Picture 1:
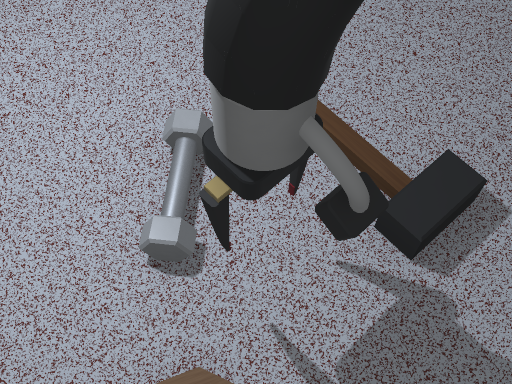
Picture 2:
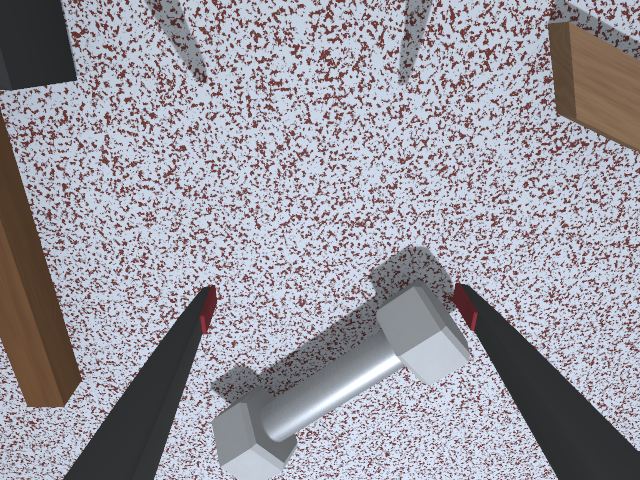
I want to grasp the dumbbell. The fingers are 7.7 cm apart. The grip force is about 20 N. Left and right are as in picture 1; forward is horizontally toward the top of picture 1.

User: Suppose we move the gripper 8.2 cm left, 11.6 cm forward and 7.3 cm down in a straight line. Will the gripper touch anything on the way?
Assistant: Yes.
